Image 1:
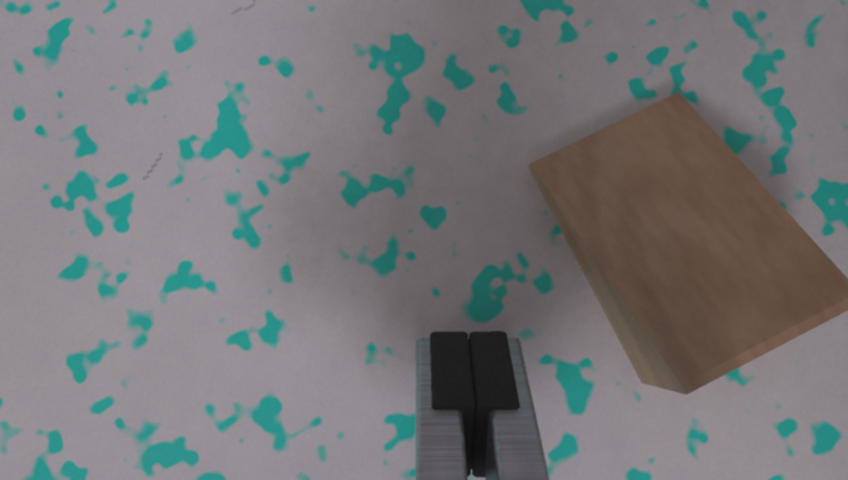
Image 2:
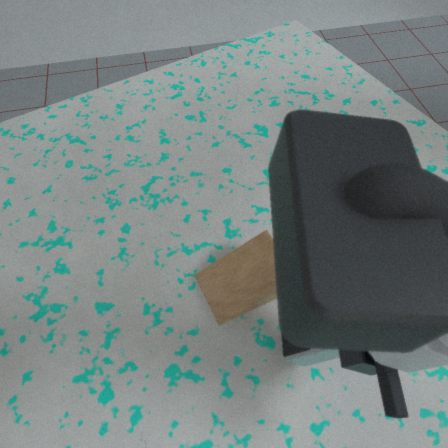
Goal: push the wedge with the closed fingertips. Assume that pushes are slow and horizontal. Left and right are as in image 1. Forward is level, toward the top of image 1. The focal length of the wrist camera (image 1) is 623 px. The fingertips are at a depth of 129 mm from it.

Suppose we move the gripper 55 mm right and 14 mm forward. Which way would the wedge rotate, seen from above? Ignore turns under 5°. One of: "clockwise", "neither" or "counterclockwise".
counterclockwise
